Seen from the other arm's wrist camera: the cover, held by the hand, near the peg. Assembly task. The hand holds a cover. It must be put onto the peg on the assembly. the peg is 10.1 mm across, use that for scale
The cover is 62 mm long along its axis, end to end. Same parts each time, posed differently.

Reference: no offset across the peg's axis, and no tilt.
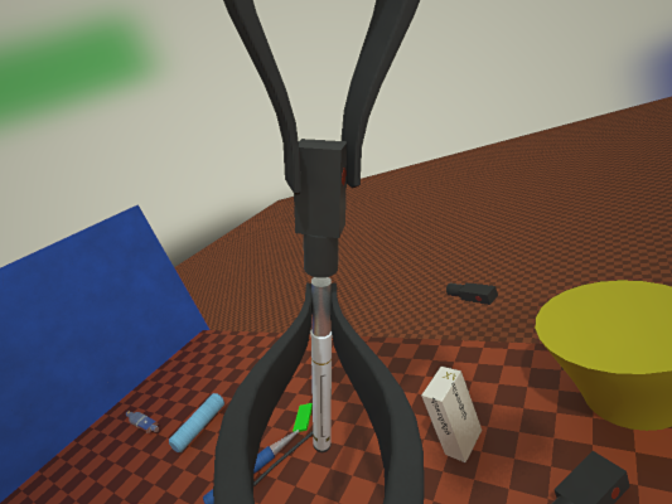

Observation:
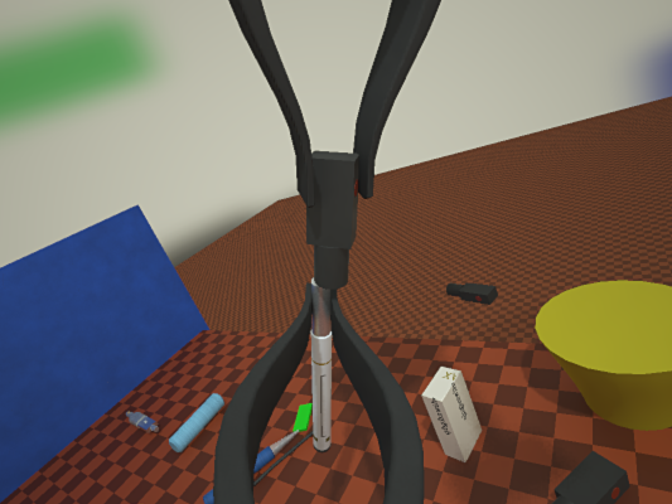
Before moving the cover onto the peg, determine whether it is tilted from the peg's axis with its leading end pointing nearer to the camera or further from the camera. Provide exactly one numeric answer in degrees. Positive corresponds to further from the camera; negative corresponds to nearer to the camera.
-3.0

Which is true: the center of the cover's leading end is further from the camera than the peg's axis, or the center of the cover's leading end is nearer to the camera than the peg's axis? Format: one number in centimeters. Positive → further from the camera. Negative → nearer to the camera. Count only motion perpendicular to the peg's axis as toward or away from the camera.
-0.3

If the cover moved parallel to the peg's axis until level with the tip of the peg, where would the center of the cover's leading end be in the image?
(331, 284)

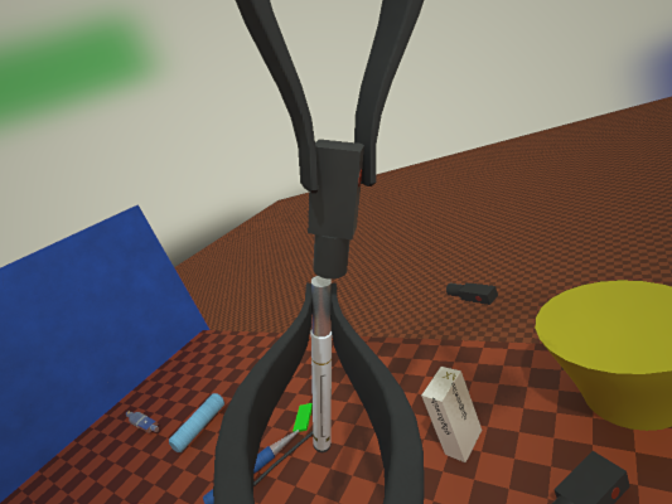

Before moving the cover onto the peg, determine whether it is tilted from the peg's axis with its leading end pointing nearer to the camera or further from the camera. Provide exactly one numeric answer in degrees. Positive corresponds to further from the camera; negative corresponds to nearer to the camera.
-0.9

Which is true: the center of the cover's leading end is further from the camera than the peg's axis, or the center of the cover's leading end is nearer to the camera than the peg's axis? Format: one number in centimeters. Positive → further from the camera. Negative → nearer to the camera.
-0.1

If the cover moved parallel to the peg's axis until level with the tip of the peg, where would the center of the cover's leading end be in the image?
(330, 281)

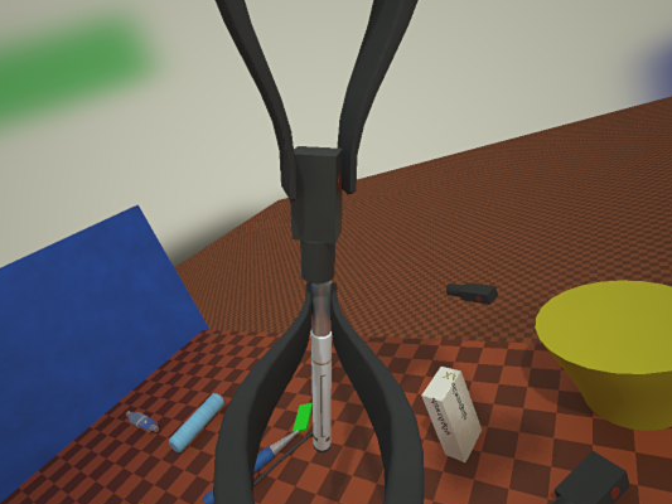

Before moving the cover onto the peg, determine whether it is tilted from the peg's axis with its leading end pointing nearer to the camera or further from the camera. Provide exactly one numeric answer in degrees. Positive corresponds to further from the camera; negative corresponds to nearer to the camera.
-1.6

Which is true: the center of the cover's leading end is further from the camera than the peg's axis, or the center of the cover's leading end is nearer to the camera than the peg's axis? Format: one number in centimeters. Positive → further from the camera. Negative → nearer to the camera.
-0.1

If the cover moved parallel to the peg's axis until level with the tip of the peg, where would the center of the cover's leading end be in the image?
(318, 281)

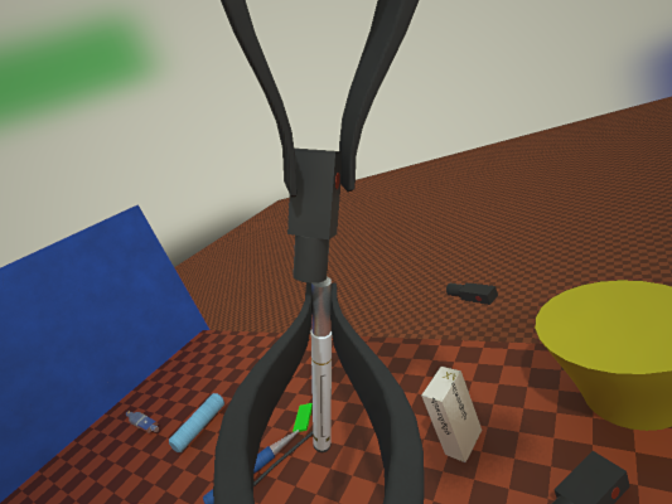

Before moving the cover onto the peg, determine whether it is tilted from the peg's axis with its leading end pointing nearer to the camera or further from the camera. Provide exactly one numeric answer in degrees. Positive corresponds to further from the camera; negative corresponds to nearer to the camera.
-15.3

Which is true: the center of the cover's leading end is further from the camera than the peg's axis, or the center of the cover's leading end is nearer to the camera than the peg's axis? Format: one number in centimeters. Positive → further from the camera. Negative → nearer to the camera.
-0.1

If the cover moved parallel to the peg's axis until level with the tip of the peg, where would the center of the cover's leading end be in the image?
(310, 283)

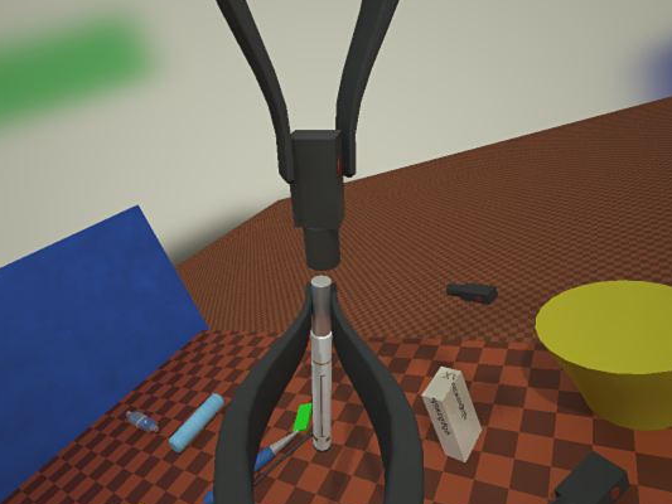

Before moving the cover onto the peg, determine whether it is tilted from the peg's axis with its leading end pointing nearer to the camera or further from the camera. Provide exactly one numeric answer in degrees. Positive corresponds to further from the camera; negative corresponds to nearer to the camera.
1.1

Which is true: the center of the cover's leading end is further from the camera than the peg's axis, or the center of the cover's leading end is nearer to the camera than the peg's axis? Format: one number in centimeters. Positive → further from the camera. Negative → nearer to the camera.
-0.1

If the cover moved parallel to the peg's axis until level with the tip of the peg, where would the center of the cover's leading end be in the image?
(323, 282)

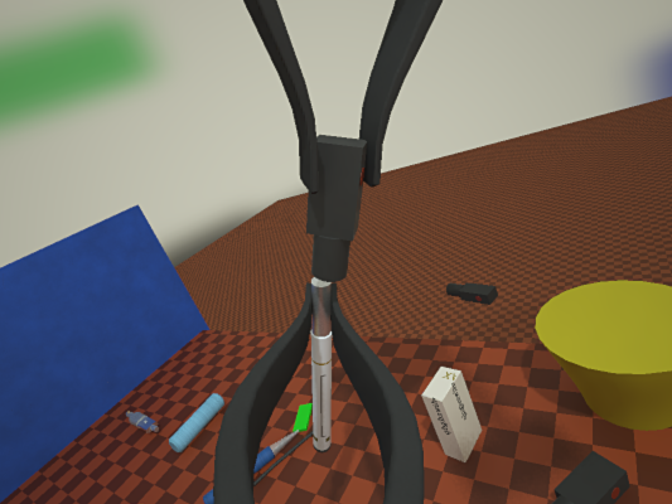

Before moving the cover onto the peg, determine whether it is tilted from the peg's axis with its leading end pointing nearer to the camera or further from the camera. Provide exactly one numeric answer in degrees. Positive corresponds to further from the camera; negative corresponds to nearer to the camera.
-1.4

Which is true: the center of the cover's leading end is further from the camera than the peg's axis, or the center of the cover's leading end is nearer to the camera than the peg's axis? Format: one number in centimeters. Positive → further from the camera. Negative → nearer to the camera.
-0.9

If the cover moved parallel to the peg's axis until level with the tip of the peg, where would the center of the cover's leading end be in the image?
(329, 291)

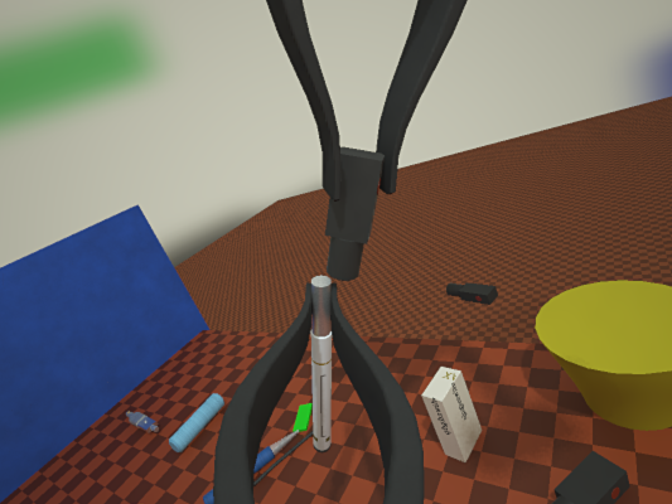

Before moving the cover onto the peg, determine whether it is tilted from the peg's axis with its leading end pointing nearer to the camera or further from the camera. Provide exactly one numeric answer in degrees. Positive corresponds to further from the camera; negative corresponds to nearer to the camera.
-2.1

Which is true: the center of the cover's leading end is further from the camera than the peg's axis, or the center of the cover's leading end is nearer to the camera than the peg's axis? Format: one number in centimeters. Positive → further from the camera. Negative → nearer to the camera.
0.6

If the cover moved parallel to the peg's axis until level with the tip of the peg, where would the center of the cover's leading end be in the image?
(342, 275)
